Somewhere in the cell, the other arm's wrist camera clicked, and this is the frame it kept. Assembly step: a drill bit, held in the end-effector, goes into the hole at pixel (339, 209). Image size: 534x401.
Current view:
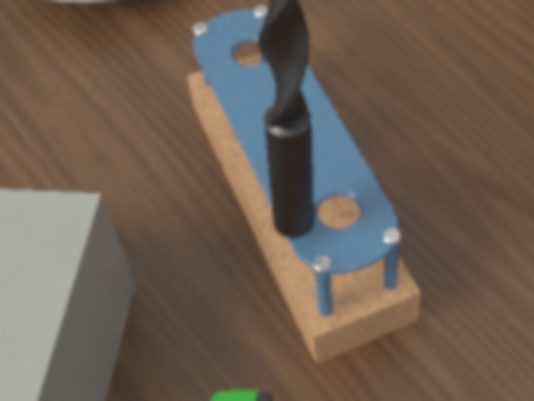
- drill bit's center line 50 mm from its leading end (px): (287, 112)
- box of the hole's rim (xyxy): [318, 193, 360, 226]
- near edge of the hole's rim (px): (340, 226)
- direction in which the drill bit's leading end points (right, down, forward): [-0.09, 0.63, 0.77]
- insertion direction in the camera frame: [-0.06, 0.63, 0.78]
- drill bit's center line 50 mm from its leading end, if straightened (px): (281, 113)
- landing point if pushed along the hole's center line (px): (295, 234)
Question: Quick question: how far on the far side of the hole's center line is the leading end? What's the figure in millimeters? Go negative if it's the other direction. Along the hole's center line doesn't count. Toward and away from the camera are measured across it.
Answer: -8
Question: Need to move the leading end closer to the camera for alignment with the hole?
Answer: no
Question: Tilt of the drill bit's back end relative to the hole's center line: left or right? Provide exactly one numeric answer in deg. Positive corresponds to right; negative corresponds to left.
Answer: 2
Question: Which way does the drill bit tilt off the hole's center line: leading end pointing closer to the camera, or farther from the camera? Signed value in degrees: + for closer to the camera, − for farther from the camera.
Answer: 0
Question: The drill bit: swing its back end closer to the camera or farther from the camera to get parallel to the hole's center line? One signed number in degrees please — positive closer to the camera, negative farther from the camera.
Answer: 0
